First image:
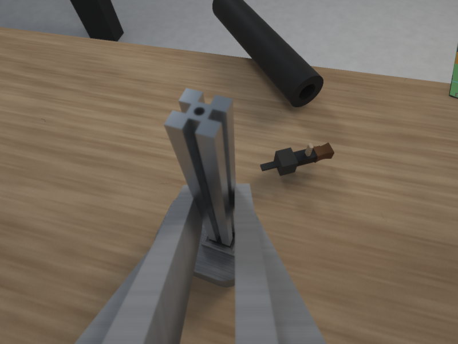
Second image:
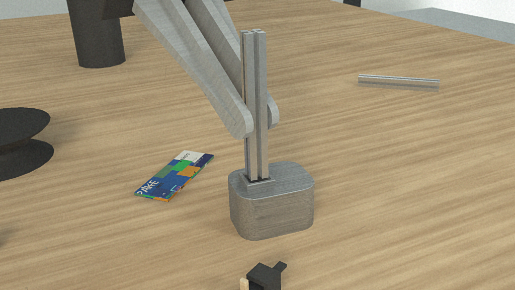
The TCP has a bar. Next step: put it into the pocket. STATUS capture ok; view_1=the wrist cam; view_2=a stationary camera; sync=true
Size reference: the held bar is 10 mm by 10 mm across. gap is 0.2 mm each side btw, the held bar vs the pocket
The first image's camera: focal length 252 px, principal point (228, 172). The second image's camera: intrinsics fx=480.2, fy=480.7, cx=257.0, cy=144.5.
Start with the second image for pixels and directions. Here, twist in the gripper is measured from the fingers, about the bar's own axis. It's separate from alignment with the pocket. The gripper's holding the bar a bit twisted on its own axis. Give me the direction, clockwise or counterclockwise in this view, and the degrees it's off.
Clockwise, 20.1°
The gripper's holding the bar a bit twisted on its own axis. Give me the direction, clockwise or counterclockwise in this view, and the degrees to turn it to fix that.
Counterclockwise, 20.1°
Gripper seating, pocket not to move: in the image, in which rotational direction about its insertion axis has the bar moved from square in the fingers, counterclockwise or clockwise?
Clockwise
